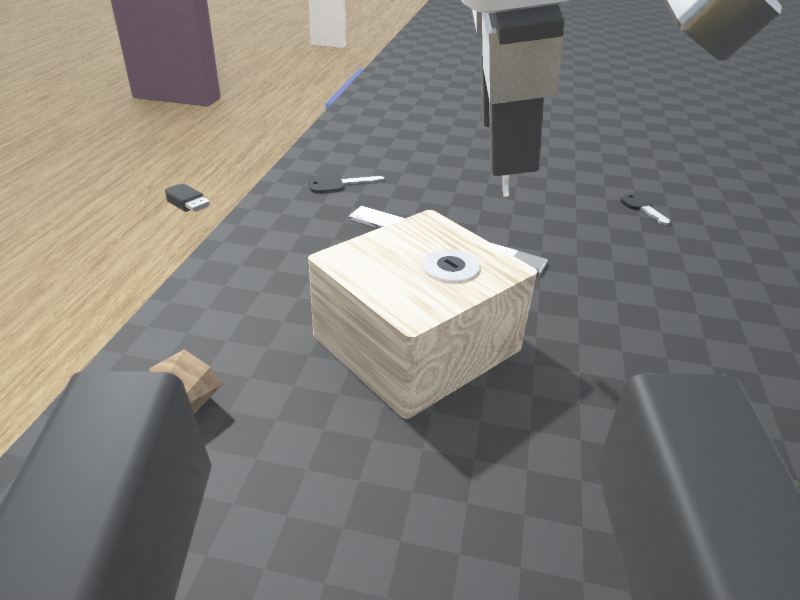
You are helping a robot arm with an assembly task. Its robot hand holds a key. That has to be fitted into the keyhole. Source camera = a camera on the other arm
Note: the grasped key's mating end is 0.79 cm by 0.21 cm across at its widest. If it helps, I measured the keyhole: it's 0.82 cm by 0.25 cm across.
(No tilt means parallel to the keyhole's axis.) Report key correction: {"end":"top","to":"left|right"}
{"end":"top","to":"right"}
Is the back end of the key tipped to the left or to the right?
left
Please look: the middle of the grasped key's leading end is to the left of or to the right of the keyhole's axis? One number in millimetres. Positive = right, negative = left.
22
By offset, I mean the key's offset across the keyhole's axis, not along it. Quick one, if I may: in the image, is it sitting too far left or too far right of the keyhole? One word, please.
right
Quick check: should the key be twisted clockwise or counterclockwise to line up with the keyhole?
counterclockwise
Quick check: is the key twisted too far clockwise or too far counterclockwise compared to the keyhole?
clockwise
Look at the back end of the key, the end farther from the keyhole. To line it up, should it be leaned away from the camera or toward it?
Away
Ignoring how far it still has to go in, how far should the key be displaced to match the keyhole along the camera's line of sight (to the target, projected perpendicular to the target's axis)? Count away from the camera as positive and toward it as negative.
-24 mm
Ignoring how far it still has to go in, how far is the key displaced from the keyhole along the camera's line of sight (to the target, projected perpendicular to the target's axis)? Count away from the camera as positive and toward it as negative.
+24 mm
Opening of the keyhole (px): (451,263)
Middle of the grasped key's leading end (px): (505,195)
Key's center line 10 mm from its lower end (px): (505,179)
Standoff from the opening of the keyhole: 27 mm
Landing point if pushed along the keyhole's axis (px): (498,243)
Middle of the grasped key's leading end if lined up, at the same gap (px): (456,213)
